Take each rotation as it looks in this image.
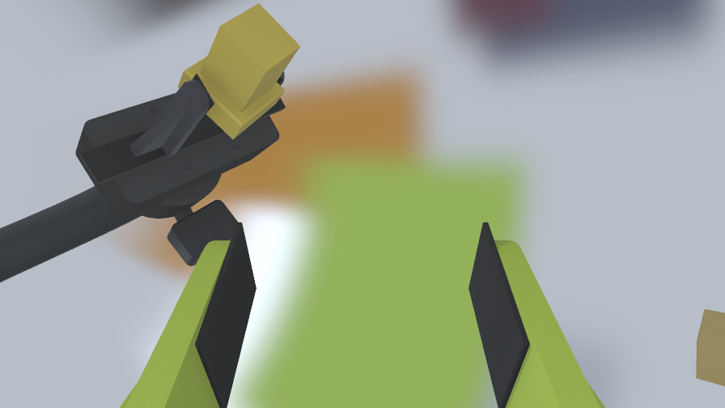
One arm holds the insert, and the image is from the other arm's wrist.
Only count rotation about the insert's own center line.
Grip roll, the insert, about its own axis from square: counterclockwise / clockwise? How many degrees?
Counterclockwise, 14.8°

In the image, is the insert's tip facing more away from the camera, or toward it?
Toward
